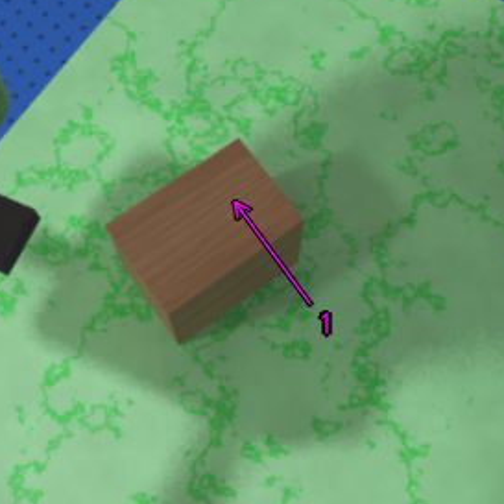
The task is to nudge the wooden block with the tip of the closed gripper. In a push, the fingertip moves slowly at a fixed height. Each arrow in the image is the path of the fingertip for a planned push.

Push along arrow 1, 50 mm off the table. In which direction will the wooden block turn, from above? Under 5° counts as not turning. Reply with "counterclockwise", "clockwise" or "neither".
counterclockwise
